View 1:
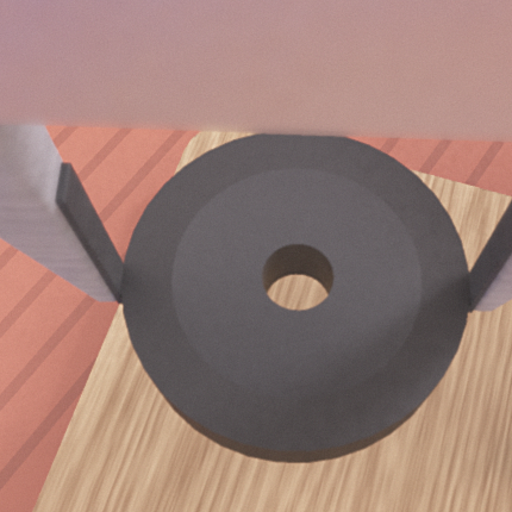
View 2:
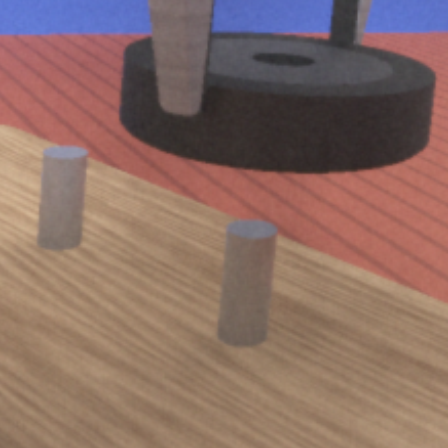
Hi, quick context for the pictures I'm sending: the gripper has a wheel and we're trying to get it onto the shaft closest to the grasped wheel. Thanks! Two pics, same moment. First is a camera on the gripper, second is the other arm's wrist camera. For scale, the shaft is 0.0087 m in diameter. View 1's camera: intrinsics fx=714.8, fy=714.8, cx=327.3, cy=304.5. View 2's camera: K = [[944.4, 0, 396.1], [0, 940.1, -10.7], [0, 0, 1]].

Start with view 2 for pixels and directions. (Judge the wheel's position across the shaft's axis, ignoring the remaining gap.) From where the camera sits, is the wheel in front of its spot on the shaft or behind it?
in front
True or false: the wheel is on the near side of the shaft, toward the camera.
True
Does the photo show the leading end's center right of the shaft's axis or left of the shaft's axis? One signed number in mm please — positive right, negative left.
2.6
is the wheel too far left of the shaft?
no
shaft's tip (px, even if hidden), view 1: (282, 363)
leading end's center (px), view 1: (297, 304)
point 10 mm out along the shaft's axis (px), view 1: (281, 346)
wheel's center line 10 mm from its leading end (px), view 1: (297, 280)
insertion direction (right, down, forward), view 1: [-0.05, 0.36, 0.93]
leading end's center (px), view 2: (277, 126)
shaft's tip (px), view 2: (252, 228)
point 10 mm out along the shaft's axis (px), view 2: (257, 172)
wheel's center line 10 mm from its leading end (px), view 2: (282, 67)
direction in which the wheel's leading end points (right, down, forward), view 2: [-0.11, 0.99, 0.11]
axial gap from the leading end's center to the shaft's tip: 19.3 mm
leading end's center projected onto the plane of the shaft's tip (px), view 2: (266, 238)
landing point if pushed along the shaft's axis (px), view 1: (296, 342)
